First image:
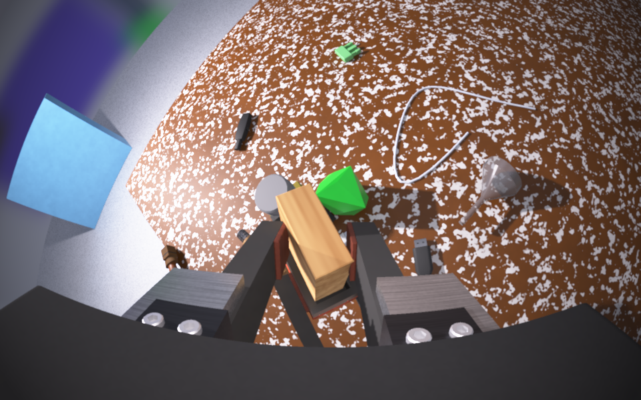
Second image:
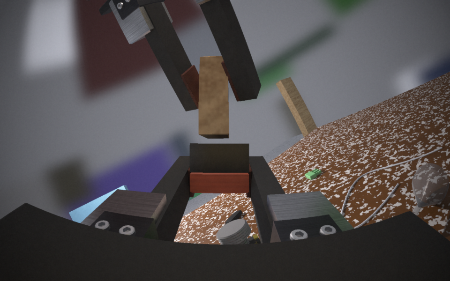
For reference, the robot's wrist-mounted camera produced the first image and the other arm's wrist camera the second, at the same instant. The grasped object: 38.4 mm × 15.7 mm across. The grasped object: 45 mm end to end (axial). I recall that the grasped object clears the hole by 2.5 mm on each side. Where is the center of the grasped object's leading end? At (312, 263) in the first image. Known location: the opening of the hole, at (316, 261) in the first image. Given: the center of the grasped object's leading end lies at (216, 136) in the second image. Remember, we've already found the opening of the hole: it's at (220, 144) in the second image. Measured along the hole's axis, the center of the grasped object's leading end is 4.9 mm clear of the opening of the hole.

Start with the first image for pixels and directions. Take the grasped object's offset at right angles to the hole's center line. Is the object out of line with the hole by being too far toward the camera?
Yes

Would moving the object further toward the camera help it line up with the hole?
No

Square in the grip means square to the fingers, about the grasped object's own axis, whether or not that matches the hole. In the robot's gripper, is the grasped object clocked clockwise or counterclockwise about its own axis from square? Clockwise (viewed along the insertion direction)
counterclockwise

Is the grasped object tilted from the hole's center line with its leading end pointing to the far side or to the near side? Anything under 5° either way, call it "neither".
neither

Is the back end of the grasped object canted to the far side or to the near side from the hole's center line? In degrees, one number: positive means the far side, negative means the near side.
-0.8

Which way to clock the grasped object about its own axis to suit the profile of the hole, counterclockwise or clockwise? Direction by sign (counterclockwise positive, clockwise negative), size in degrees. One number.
0.9

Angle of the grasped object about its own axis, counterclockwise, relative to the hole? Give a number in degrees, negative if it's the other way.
-0.9
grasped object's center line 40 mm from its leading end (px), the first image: (312, 231)
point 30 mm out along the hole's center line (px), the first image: (317, 239)
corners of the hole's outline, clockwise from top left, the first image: (283, 237), (315, 223), (351, 287), (317, 304)
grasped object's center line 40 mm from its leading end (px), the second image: (216, 75)
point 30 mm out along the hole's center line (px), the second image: (221, 98)
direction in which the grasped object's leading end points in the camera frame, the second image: [0.01, 1.00, -0.06]
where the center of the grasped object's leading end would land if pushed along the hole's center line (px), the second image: (216, 144)
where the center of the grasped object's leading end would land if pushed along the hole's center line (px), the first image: (312, 266)

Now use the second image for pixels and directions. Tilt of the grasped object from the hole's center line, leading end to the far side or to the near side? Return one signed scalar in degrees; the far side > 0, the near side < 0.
0.4

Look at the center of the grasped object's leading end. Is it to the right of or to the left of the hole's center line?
left

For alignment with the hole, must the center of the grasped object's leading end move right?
yes
